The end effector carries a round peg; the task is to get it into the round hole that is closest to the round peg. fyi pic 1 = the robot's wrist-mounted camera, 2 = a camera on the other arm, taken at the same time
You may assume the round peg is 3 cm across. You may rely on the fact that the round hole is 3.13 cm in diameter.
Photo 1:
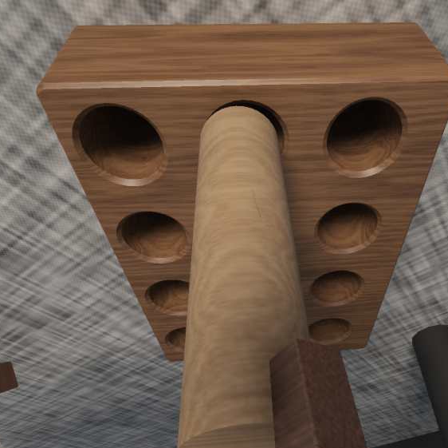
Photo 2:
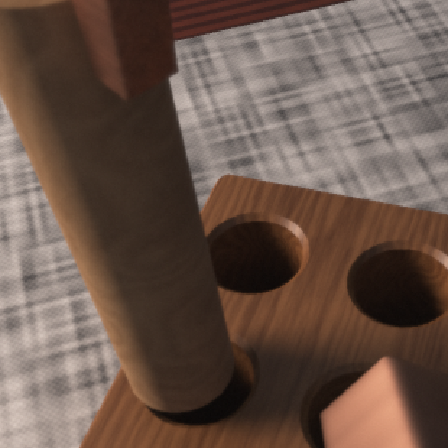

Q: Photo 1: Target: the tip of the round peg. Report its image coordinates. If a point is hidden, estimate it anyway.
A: (239, 145)
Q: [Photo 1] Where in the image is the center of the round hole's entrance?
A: (246, 144)
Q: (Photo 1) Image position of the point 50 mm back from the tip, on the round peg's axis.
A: (243, 232)
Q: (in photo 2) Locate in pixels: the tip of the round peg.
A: (181, 366)
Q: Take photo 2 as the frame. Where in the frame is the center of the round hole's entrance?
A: (199, 375)
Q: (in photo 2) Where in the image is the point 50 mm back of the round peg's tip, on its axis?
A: (139, 243)
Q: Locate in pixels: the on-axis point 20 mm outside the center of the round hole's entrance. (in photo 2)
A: (188, 334)
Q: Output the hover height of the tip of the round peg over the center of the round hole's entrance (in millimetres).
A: 6 mm
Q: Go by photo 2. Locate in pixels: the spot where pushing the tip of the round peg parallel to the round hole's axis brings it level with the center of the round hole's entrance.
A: (185, 379)
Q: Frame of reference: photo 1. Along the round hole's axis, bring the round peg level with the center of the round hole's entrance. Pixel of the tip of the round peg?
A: (239, 136)
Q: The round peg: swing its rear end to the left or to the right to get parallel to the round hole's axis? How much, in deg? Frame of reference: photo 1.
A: left, 1 degree
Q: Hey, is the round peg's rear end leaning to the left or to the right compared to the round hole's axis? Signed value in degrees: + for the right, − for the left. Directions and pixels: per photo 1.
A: 1
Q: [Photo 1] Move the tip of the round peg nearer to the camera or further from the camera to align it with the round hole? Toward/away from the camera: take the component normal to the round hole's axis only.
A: further
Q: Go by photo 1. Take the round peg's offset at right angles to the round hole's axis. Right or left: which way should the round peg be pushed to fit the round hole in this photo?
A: It should be pushed to the right.
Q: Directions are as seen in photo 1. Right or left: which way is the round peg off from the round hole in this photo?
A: It's off to the left.
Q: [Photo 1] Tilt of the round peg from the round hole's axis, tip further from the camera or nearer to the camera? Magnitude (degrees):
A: further, 2 degrees
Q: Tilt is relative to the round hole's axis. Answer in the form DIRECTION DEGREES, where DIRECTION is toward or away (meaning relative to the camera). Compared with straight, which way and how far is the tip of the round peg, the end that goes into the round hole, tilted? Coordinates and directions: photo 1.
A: away 2
